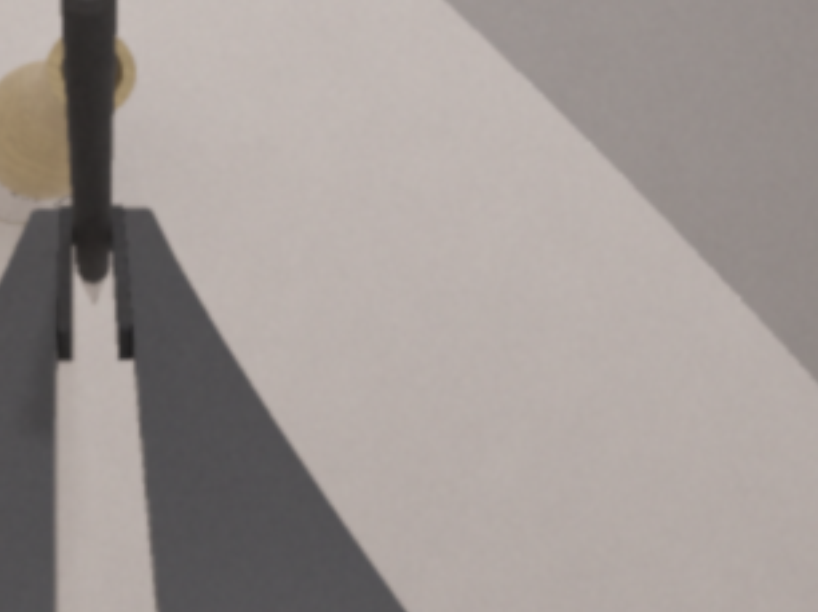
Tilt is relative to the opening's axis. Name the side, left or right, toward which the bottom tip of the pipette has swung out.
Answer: right

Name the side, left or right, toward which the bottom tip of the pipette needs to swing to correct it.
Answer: left

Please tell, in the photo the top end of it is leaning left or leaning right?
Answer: left

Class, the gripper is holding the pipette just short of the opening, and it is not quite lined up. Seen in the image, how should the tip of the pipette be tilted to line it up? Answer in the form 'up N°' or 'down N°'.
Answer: up 15°

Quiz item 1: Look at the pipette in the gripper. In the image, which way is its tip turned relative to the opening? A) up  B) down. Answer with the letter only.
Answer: B

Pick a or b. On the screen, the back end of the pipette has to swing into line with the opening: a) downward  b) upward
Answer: a

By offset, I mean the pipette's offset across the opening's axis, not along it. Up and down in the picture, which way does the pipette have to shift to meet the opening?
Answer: Up

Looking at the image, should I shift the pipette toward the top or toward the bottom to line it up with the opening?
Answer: Shift it toward the top of the image.

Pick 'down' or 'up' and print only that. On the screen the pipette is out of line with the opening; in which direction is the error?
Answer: down
